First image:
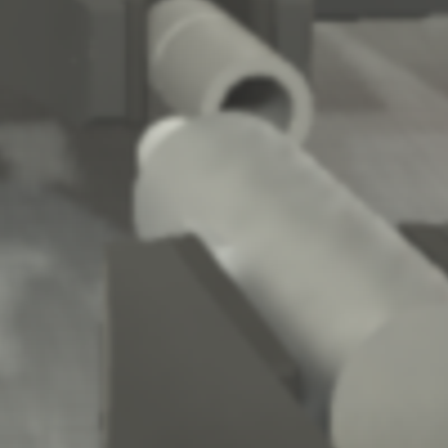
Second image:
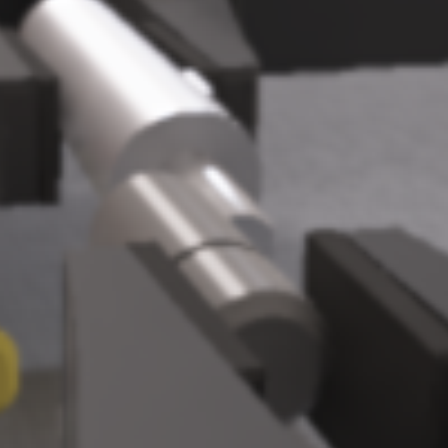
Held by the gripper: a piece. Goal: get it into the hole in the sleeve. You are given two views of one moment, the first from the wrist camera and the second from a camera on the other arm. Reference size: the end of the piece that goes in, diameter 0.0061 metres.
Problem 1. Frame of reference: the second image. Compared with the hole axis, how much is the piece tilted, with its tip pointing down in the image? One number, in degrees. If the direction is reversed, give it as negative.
2.9

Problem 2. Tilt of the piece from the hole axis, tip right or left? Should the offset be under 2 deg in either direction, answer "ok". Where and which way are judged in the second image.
ok

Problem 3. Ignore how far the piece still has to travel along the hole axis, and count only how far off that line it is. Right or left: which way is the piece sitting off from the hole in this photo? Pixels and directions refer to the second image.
right

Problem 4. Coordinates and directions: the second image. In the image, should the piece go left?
Yes

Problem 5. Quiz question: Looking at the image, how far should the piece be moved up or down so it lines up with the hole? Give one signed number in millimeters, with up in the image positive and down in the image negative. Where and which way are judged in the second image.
+2.0 mm

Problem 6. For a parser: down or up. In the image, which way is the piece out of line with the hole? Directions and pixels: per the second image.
down
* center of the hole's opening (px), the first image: (257, 114)
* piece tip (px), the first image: (173, 155)
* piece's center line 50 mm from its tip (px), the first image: (390, 366)
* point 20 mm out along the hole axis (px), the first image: (334, 186)
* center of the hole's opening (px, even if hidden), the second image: (152, 236)
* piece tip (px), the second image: (240, 250)
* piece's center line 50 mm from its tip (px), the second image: (83, 64)
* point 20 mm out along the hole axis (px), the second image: (87, 160)
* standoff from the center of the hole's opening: 2.5 mm
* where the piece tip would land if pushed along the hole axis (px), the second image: (250, 261)
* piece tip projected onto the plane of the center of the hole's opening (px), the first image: (166, 146)
